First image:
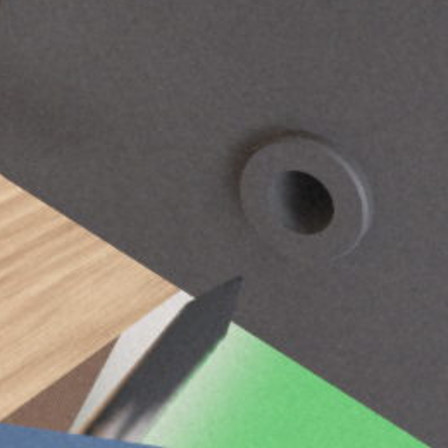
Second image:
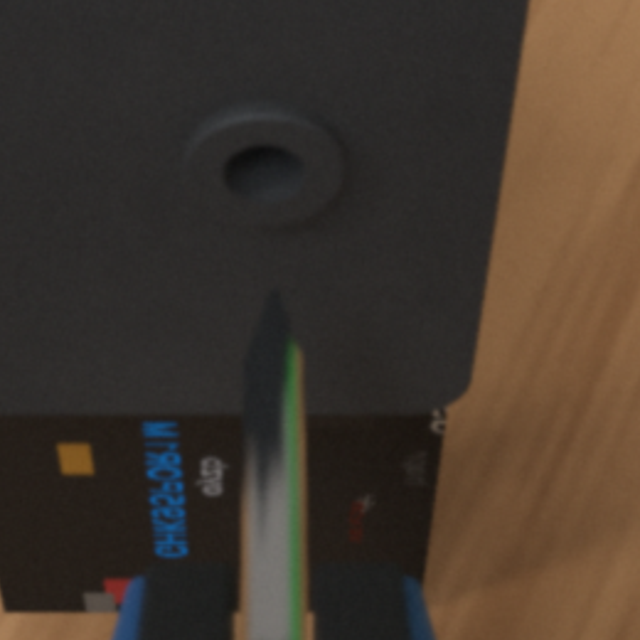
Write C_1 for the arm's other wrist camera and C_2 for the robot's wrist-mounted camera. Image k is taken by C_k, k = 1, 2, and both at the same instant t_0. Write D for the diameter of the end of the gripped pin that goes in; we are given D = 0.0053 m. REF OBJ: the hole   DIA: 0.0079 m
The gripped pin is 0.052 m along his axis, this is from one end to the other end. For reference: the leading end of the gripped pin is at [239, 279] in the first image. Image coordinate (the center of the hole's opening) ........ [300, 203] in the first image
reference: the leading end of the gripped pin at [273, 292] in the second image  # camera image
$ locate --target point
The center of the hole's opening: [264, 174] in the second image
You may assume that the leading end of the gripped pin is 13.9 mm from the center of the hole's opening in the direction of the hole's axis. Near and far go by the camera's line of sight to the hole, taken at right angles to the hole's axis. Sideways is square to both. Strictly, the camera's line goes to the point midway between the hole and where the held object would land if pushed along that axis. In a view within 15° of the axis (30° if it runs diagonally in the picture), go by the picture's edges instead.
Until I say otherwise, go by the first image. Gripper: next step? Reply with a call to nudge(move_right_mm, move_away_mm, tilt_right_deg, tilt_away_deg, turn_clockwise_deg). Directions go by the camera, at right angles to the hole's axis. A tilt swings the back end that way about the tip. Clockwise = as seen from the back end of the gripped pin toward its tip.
nudge(-0.2, -0.9, 0, 0, 0)
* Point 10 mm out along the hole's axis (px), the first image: [259, 252]
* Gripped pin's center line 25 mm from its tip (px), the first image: [120, 423]
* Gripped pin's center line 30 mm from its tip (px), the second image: [273, 585]
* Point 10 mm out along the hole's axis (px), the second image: [264, 258]
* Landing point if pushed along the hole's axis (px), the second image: [273, 174]
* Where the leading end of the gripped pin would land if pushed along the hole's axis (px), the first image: [297, 209]
